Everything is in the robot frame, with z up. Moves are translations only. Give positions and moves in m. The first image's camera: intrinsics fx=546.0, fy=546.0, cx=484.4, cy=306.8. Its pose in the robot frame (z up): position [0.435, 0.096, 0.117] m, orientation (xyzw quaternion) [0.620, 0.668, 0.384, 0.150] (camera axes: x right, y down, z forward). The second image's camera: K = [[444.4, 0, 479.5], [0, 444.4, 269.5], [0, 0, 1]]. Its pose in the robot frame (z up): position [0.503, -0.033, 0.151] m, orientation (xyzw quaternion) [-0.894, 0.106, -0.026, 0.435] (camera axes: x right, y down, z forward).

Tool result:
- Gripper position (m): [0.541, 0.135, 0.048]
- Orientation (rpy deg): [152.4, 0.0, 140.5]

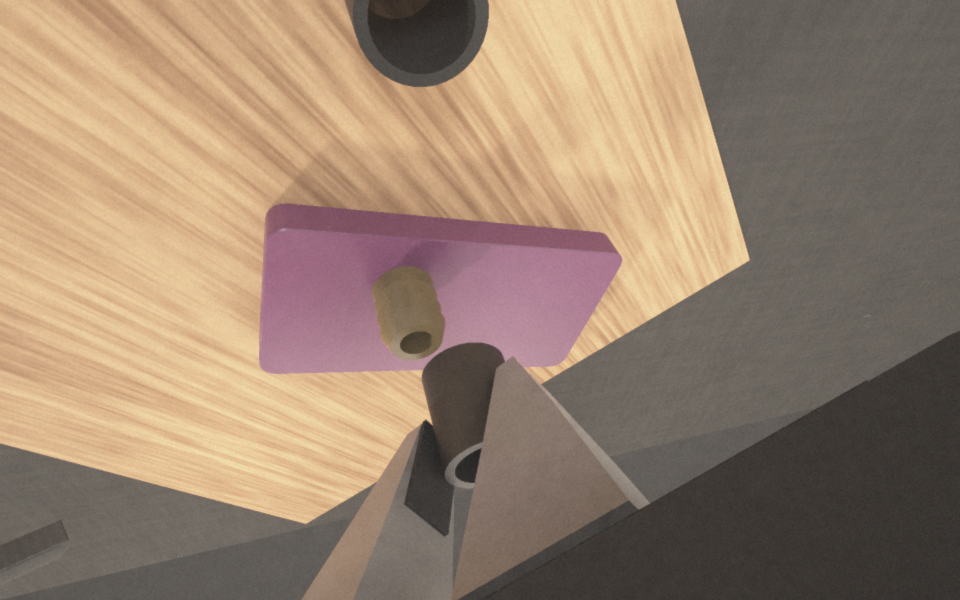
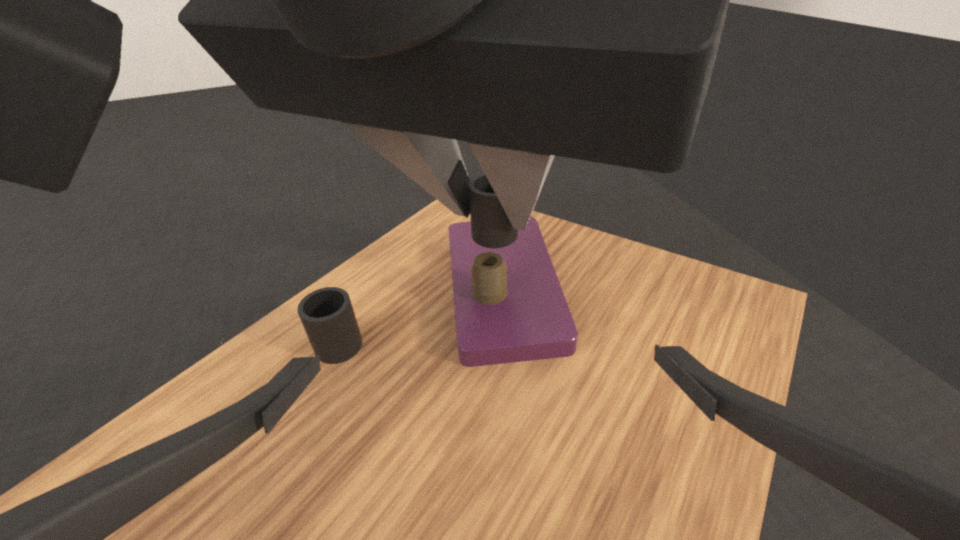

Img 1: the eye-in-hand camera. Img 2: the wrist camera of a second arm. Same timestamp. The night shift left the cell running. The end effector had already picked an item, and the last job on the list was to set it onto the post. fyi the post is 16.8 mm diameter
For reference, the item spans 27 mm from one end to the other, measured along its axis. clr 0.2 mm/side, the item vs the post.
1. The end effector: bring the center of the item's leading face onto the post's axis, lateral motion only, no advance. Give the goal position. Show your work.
Now at [0.541, 0.135, 0.048]
Move by [-0.006, -0.012, 0.000]
x: 0.541 - 0.006 = 0.535
y: 0.135 - 0.012 = 0.123
z: 0.048 + 0.000 = 0.048
Answer: [0.535, 0.123, 0.048]
